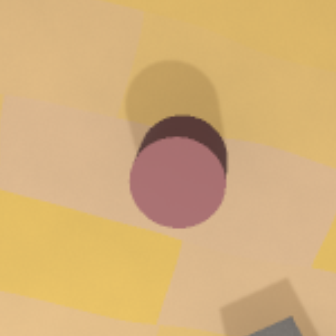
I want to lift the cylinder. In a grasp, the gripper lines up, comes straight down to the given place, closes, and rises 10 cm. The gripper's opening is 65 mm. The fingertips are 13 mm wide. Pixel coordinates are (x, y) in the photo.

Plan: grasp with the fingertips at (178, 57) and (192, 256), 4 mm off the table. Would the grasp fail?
No.
